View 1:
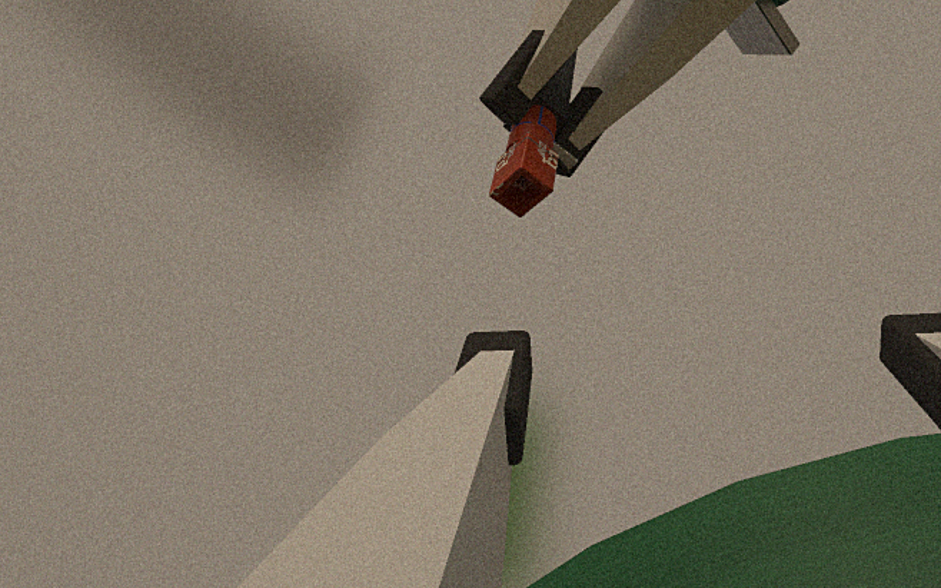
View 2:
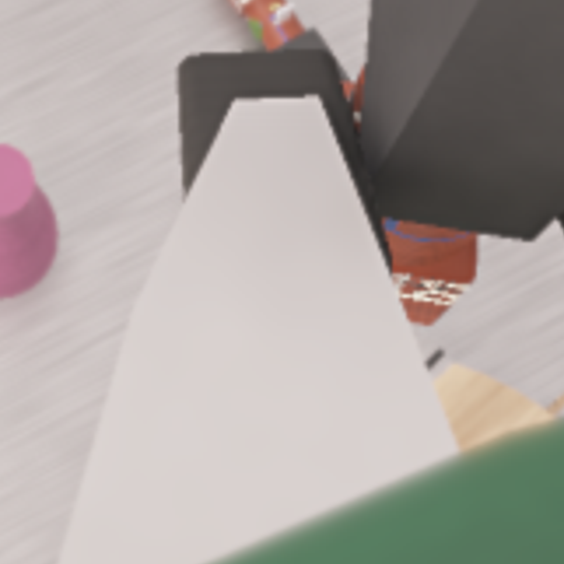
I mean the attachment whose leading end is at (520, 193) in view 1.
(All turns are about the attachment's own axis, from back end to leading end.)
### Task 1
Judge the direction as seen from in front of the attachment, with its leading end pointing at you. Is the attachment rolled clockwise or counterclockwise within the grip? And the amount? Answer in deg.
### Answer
11° counterclockwise

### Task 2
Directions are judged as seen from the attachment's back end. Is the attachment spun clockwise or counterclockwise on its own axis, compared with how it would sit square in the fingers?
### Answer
clockwise

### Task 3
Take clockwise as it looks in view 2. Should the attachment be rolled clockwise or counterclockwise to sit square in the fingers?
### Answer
counterclockwise

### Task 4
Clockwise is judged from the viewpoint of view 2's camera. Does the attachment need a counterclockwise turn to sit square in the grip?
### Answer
yes
